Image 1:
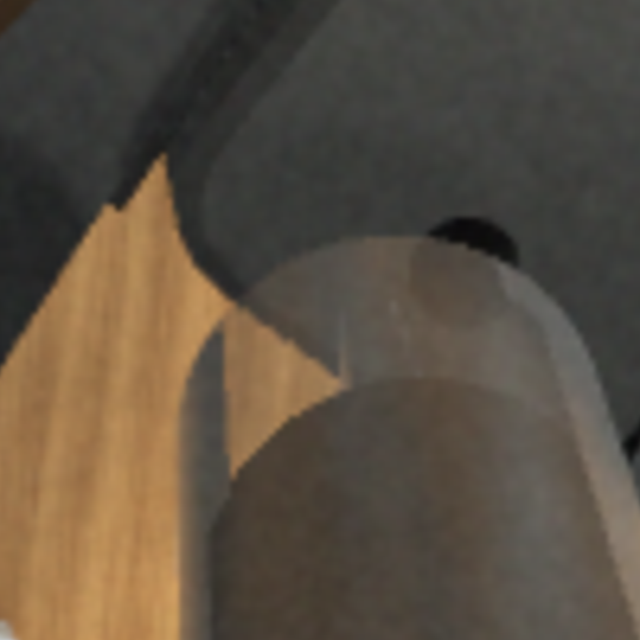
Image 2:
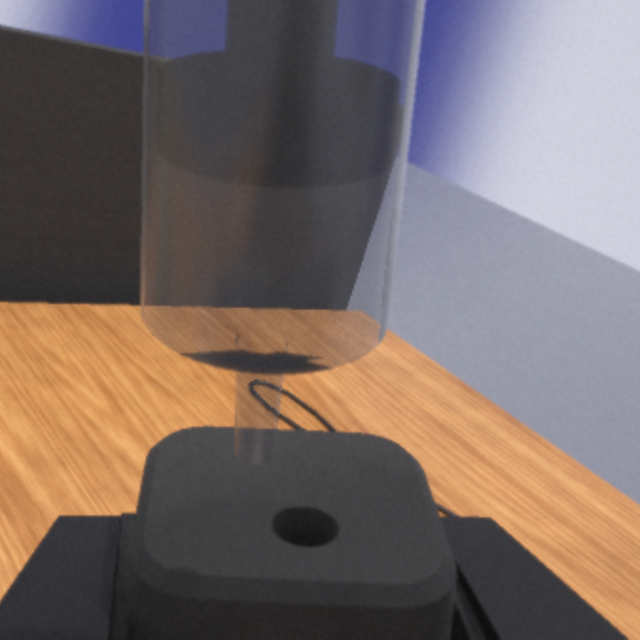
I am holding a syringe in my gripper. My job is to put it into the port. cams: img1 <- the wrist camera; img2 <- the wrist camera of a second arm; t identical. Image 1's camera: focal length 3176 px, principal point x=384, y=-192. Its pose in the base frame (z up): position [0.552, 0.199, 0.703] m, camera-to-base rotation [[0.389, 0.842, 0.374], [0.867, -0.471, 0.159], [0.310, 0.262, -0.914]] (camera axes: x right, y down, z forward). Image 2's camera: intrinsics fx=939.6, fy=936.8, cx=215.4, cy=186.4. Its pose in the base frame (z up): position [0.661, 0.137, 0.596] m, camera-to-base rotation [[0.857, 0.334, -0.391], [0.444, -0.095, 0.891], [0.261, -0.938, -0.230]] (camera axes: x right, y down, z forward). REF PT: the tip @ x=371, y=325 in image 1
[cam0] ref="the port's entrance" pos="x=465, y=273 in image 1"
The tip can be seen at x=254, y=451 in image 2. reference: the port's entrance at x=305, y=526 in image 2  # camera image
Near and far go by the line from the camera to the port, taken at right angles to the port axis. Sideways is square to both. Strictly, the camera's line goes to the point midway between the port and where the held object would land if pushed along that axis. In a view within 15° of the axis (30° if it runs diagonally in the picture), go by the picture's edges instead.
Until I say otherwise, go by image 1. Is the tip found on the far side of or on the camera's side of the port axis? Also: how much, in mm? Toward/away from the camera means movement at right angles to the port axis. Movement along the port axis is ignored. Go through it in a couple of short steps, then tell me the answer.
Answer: Image 1: tip at x=371, y=325, port at x=465, y=273
Image 2: tip at x=254, y=451, port at x=305, y=526
Let g be the gap along the axis, d the offset away from image 1's camera, and s the offset to the right in image 1
s ≈ -5.9 mm
In image 1 it looks 0.2 mm out along the axis: 0.32 g + 0.95 d + 0.05 s = 0.2
In image 2 it looks 6.0 mm out along the axis: 0.83 g - 0.22 d + 0.52 s = 6.0
Solving: g = 10.2 mm, d = -2.9 mm
Answer: 2.9 mm to the camera's side

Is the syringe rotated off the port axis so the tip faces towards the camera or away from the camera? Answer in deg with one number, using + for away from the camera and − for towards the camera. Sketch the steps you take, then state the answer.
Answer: If it were straight, the syringe would be seen about 19° from end-on
It's seen about 23° from end-on
Its back end leans 23 - 19 = 4° away from the camera, so its tip points towards the camera
Answer: -4

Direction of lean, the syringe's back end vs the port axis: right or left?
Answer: left

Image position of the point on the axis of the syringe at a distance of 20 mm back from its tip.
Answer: x=399, y=486

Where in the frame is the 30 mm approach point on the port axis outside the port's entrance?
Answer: x=557, y=455

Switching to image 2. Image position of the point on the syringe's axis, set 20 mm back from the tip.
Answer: x=267, y=252

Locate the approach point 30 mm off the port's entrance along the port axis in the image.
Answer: x=323, y=235

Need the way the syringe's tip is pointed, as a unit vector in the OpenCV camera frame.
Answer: [-0.04, 0.94, 0.34]

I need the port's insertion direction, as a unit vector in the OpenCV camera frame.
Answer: [-0.03, 0.97, 0.25]

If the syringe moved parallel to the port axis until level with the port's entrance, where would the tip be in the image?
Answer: x=250, y=547

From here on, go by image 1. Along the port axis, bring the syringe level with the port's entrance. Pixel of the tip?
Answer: x=350, y=270

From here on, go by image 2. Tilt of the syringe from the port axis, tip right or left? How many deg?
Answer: 1 deg left
